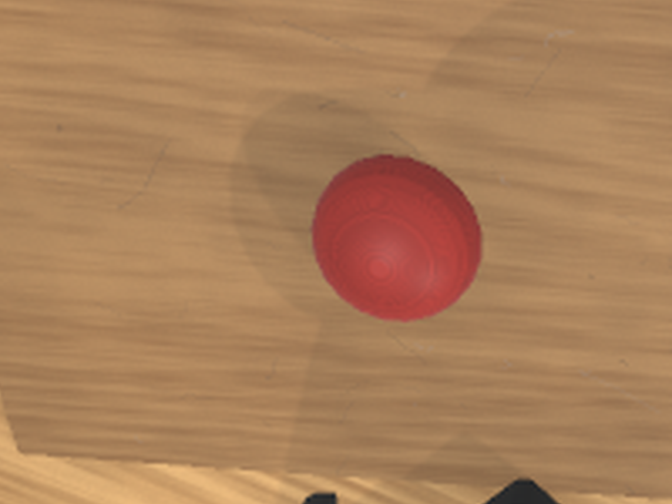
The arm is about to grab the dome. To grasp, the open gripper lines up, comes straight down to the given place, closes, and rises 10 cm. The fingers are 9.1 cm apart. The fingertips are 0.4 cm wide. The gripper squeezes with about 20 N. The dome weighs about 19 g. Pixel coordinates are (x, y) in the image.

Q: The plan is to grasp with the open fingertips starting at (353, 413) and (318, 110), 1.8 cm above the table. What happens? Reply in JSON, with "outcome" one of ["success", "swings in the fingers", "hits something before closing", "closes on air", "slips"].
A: {"outcome": "slips"}
